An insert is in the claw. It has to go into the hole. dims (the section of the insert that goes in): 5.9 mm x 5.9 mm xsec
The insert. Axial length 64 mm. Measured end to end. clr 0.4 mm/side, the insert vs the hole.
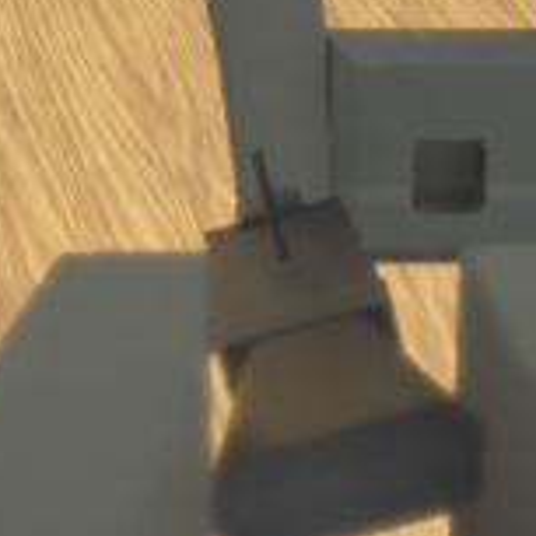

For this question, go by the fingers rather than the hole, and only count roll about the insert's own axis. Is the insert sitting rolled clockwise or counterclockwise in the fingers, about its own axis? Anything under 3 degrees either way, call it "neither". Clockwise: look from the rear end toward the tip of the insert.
counterclockwise

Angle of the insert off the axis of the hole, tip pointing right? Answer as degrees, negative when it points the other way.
-1

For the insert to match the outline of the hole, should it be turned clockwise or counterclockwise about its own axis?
clockwise

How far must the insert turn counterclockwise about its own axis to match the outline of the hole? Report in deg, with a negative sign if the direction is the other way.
-14

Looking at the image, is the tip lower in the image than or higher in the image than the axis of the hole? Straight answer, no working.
lower

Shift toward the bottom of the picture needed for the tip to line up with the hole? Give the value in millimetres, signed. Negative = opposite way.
-3

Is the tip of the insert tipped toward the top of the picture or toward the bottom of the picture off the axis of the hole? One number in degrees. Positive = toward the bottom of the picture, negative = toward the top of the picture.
0

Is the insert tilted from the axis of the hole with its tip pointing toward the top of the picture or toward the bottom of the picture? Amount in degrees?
0 degrees
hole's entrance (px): x=449, y=176
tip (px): x=273, y=225
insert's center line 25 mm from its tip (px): x=294, y=293
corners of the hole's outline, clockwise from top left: x=412, y=139, x=487, y=139, x=486, y=213, x=412, y=214
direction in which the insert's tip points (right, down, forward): [-0.03, -0.21, 0.98]
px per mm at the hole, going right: 11.0
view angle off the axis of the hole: 13 degrees

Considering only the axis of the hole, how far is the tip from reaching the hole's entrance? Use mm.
Hard to tell when looking along the axis: roughly 0 to 14 mm. A look from the side would settle it.
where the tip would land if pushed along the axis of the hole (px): x=270, y=211
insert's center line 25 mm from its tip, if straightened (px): x=288, y=296
